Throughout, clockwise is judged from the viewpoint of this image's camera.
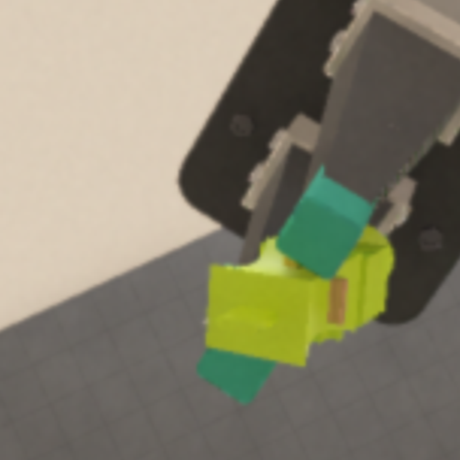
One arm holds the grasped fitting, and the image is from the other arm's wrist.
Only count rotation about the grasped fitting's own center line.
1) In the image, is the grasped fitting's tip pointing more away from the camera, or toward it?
Toward
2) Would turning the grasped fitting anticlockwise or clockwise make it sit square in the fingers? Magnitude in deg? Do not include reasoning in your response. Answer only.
Clockwise, 28°
